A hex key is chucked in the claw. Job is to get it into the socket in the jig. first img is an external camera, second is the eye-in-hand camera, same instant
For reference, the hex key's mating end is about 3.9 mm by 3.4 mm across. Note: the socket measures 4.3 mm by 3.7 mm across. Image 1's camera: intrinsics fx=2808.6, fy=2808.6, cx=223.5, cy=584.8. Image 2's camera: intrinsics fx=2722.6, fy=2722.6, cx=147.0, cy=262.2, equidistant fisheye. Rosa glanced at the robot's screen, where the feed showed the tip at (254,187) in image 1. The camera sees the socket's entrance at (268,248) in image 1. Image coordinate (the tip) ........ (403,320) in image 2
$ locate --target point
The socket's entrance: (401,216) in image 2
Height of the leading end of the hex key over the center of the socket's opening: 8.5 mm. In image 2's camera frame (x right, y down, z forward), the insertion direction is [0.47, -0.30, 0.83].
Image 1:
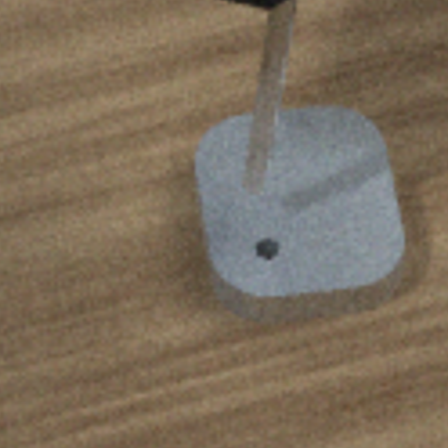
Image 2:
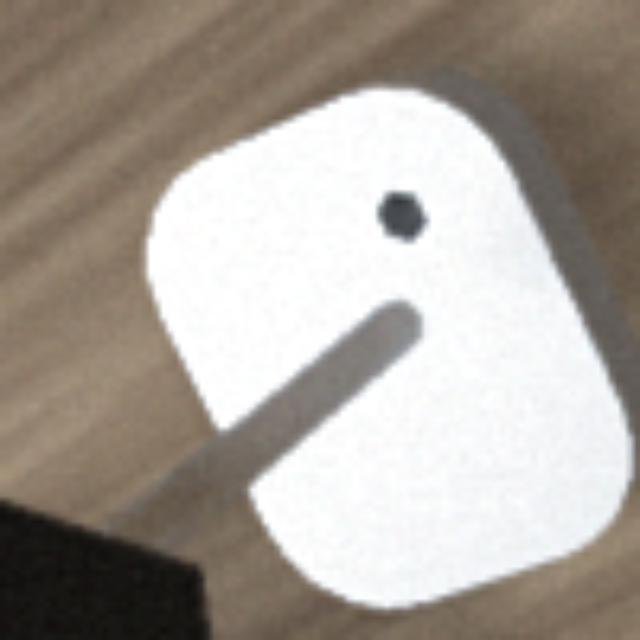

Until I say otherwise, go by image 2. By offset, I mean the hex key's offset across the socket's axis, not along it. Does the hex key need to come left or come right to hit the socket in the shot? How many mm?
Left, 4 mm

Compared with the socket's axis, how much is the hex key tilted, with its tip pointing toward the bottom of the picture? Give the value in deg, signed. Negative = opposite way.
-4

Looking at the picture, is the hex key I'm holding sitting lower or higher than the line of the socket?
lower

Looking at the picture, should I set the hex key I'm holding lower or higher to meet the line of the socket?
higher

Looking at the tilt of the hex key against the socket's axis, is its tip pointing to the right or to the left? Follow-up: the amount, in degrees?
right, 4 degrees
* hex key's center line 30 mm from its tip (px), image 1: (275,51)
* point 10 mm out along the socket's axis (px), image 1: (268,209)
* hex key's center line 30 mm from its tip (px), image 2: (165,517)
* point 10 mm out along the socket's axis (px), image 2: (342,260)
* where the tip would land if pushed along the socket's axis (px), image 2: (451,280)
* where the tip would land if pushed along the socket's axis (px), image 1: (254,221)

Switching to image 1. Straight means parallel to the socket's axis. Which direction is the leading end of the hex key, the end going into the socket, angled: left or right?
left

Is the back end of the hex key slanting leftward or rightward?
It slants rightward.
